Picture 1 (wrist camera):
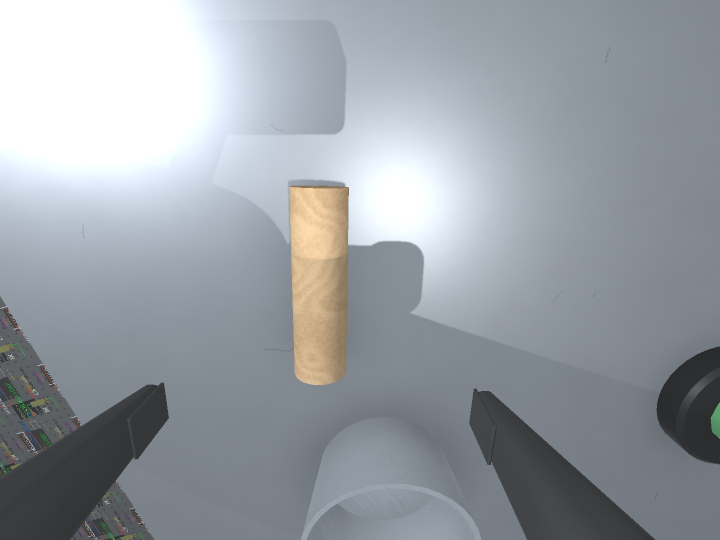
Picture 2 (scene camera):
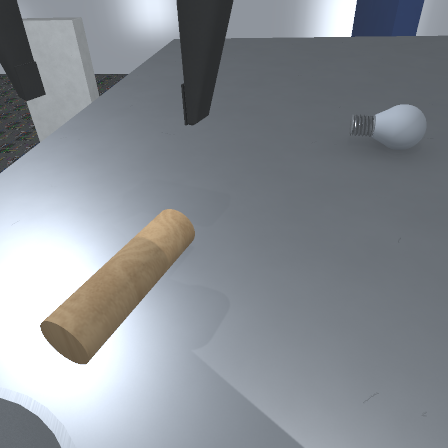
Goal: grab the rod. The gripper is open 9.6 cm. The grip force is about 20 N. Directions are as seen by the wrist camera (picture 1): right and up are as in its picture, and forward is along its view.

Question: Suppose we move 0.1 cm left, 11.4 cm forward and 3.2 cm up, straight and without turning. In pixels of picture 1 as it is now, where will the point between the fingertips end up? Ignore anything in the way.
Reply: [338, 285]

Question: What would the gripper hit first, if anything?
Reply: Nothing

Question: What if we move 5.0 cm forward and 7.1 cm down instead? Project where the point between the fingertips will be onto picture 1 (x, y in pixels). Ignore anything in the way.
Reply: [332, 517]

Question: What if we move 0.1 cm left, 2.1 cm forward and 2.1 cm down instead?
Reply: [322, 436]

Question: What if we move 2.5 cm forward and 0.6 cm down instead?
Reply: [327, 395]

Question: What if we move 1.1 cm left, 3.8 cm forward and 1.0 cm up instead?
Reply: [303, 344]
